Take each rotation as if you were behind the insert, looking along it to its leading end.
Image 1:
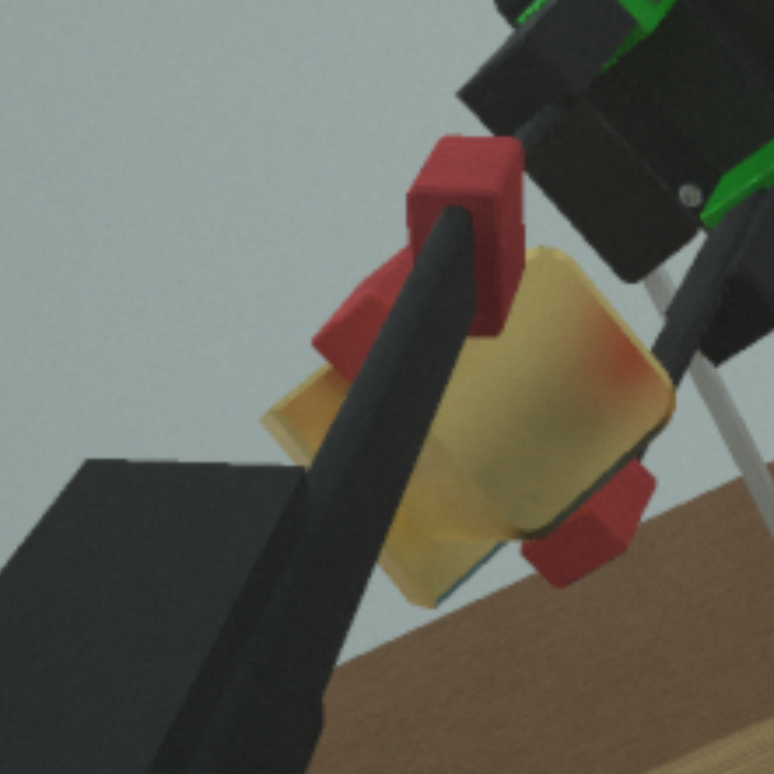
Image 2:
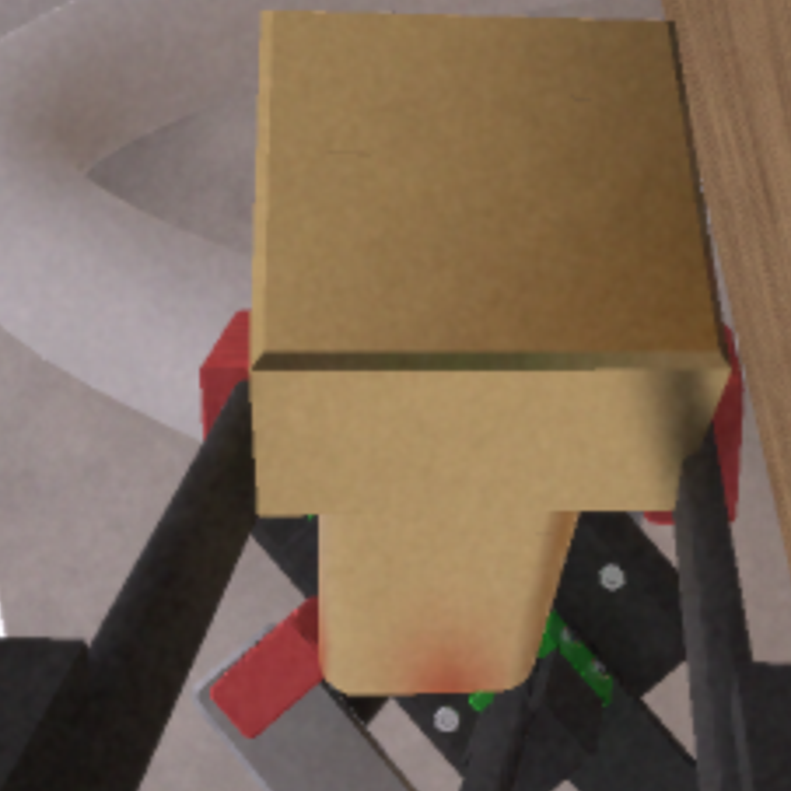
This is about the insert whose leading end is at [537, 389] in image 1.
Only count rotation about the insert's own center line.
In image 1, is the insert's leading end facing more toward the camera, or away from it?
toward
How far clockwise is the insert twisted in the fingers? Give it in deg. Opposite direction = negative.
-6
